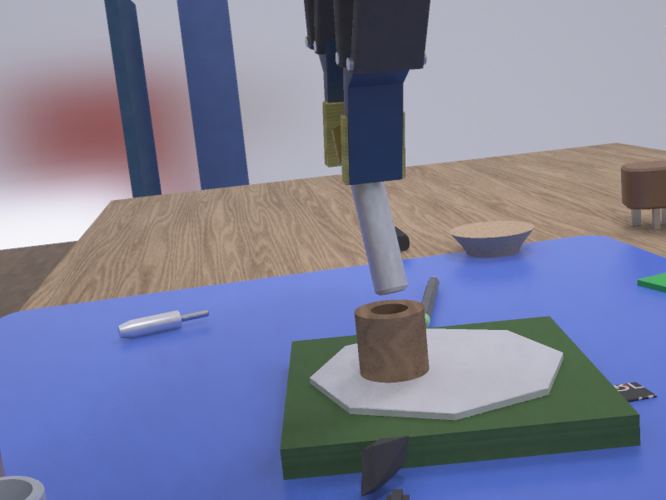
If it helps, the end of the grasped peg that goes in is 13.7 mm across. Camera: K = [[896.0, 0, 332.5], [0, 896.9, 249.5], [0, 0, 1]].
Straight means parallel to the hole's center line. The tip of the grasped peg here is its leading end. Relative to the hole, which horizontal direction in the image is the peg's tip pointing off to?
Right
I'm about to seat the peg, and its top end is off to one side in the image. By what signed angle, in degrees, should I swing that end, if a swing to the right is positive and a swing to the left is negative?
8°
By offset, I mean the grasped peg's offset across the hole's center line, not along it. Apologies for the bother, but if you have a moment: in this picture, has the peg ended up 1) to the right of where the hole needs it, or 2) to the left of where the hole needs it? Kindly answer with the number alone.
1
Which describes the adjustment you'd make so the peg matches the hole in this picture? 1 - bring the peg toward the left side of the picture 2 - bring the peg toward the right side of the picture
1
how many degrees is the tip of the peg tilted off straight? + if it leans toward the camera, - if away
+18°
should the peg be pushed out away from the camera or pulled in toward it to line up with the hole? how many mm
pushed out away from the camera, 5.6 mm
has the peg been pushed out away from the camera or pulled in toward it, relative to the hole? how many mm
pulled in toward the camera, 5.6 mm
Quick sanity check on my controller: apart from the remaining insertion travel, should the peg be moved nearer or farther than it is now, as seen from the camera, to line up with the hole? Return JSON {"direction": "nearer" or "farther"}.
{"direction": "farther"}
